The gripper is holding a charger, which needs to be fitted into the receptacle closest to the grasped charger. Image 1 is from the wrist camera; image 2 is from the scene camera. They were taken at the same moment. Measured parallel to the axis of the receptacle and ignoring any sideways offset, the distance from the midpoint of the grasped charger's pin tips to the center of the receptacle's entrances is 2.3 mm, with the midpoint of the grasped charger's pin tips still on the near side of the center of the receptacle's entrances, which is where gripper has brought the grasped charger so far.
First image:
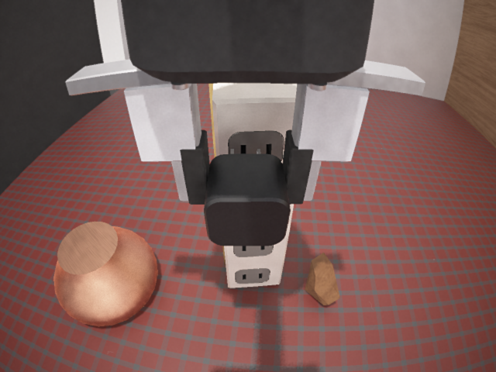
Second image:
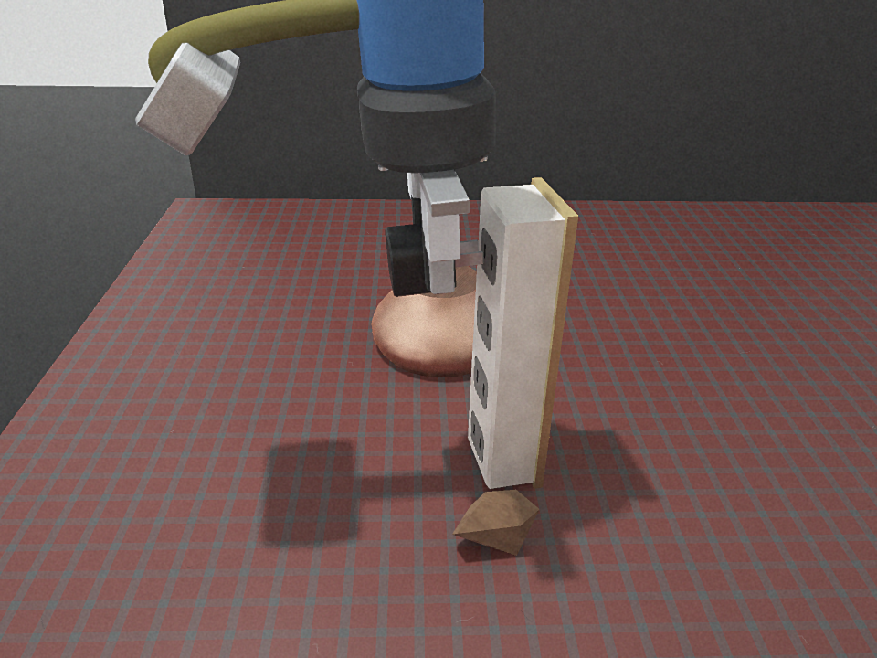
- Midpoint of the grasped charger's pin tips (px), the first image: (245, 153)
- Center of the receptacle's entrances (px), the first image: (256, 150)
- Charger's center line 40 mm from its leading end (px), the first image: (246, 215)
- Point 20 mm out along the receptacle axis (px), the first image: (261, 174)
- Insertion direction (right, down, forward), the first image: [-0.06, -0.62, 0.78]
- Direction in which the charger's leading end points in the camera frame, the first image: [0.01, -0.68, 0.74]
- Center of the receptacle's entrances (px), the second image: (488, 256)
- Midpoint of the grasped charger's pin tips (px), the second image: (480, 251)
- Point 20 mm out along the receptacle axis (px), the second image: (448, 259)
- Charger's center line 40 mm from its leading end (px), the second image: (399, 260)
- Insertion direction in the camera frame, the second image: [0.98, -0.10, 0.19]
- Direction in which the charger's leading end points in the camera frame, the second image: [0.99, -0.12, 0.10]
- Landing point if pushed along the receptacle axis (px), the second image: (485, 251)
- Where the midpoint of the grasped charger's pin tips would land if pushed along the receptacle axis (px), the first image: (245, 151)
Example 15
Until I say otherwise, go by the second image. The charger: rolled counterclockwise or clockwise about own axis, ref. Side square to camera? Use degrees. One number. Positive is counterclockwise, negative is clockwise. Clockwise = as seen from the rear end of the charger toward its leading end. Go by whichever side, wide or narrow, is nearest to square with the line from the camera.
-28
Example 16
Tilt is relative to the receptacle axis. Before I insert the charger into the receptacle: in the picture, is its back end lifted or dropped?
Dropped
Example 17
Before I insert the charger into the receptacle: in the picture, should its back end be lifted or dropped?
Lifted
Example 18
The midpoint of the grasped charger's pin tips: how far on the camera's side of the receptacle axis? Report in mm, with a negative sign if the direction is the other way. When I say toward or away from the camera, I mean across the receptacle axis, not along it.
-5
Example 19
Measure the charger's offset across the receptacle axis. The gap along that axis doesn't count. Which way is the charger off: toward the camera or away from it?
Away from the camera, 5 mm.
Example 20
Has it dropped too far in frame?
No
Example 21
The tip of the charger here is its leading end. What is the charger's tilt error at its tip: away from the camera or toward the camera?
The tip is off by 5° toward the camera.
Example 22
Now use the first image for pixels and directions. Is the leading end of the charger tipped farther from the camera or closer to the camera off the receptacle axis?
Closer
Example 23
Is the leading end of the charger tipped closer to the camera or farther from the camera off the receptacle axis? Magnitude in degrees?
Closer, 3 degrees
